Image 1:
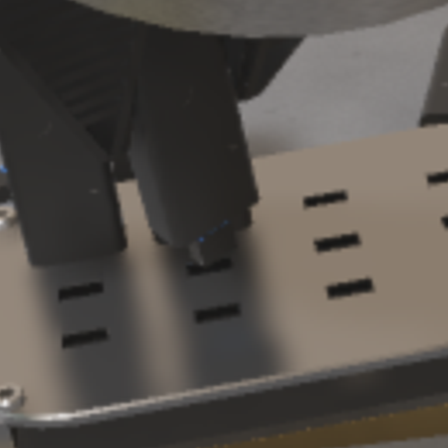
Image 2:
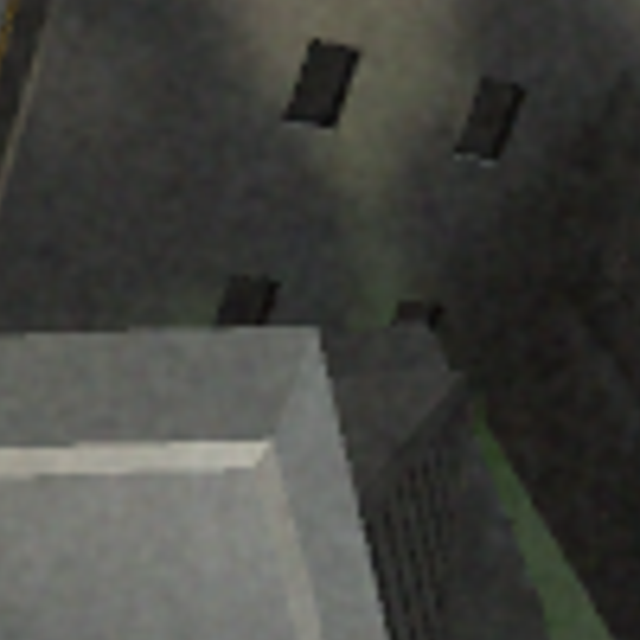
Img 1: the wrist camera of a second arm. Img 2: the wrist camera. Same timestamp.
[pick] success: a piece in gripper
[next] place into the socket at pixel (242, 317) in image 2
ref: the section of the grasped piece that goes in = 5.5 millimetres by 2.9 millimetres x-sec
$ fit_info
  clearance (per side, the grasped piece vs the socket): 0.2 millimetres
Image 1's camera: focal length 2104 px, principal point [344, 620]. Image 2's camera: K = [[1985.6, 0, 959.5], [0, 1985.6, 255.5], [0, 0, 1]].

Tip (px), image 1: [215, 253]
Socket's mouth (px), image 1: [217, 313]
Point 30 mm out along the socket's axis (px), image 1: [177, 104]
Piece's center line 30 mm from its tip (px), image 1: [166, 63]
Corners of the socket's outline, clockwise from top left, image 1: [194, 310], [238, 302], [241, 315], [197, 323]
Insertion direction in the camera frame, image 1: [0.13, 0.75, 0.65]
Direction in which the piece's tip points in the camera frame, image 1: [0.15, 0.64, 0.75]
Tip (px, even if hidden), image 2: [372, 374]
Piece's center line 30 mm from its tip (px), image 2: [449, 611]
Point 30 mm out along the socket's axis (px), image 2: [361, 577]
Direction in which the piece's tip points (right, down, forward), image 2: [-0.39, -0.40, 0.83]
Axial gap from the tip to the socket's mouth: 3.8 mm
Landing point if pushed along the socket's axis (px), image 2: [357, 346]
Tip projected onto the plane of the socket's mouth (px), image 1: [219, 278]
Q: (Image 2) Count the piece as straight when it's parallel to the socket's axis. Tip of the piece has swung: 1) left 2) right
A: 2
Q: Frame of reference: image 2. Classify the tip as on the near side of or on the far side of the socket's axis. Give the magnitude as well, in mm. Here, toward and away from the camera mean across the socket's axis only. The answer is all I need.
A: Far side, 6.1 mm
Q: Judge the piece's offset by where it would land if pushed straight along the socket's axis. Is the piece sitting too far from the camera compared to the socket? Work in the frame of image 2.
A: Yes
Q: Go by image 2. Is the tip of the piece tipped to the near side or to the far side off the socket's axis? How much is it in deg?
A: Far side, 7°
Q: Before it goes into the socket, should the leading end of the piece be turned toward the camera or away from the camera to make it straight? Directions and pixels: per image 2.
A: toward
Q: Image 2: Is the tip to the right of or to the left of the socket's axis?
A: Right
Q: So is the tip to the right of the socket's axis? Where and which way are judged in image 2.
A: Yes
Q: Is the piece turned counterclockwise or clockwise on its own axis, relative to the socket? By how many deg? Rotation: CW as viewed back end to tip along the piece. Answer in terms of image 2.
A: Counterclockwise, 28°
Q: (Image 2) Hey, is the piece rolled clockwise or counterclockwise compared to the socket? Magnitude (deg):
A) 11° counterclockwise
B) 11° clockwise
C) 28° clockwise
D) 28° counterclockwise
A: D
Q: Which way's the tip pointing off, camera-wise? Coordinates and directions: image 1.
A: Away from the camera.
